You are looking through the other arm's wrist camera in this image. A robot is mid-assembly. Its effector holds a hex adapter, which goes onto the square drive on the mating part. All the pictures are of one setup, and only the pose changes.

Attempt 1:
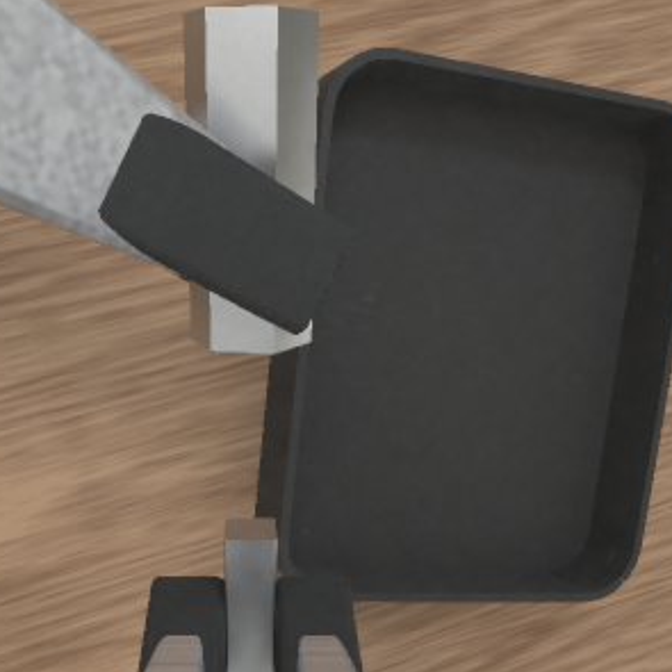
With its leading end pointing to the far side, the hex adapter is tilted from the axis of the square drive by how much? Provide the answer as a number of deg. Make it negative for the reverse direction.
0
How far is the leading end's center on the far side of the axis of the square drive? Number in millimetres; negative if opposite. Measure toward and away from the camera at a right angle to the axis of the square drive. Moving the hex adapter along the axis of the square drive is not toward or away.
0.1
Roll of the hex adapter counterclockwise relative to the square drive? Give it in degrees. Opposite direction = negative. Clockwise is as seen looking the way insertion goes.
22
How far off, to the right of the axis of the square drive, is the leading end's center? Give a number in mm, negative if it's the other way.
0.0
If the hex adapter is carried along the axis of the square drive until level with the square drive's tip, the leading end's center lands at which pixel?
[250, 528]

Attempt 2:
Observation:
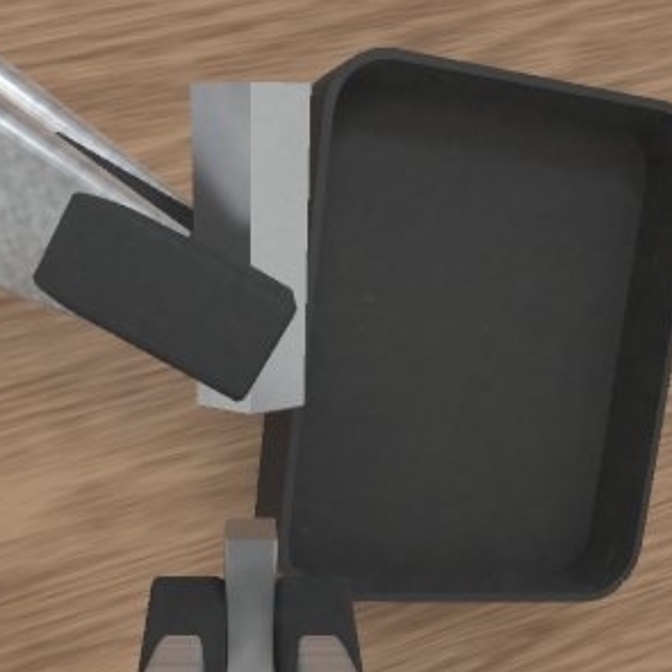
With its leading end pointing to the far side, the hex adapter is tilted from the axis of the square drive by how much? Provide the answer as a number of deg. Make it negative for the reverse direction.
0
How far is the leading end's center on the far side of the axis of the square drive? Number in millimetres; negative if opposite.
0.0
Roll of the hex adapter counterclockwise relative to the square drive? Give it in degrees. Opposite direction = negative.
0
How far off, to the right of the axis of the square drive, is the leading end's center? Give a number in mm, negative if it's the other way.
0.0
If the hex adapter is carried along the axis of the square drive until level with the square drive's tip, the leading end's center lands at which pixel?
[250, 528]

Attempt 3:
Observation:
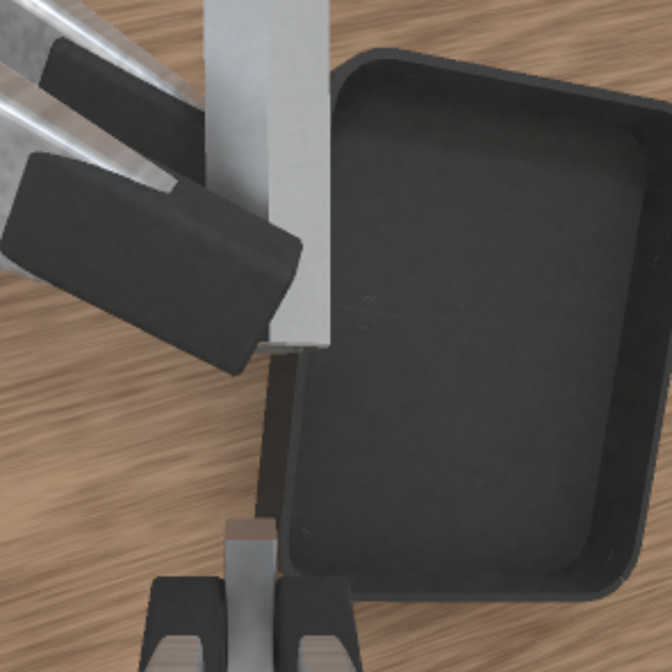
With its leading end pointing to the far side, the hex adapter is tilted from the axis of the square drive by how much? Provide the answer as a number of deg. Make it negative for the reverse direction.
-18
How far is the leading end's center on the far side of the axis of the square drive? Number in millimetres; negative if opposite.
-11.4
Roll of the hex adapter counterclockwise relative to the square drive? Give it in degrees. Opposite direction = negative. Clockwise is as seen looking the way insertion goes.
0
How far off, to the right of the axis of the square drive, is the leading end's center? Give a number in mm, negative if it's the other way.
2.0
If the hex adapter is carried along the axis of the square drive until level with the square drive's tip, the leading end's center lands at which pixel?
[267, 571]

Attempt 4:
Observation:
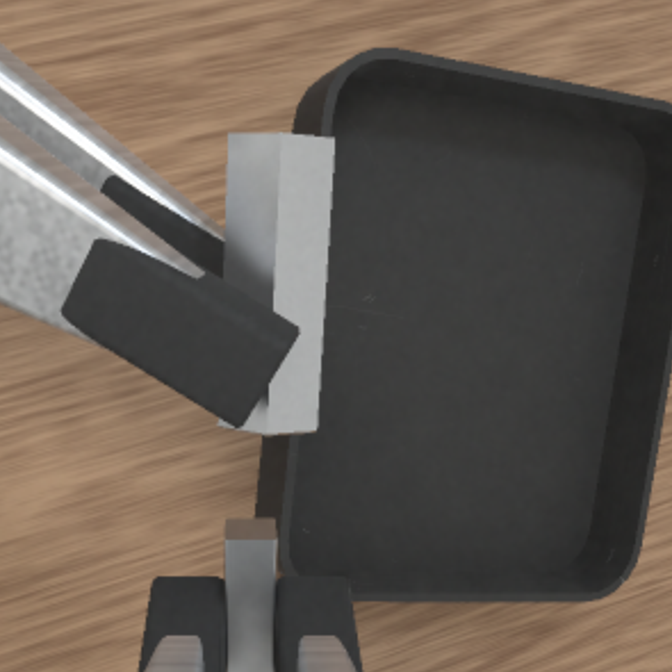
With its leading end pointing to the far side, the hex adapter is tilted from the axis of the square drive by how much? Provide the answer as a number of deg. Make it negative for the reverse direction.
-7
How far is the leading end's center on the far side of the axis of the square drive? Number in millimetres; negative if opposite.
6.2
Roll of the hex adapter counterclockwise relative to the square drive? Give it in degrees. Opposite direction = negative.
-2
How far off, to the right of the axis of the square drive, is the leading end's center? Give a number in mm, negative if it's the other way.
2.1
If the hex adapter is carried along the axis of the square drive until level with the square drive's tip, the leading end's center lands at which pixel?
[267, 508]
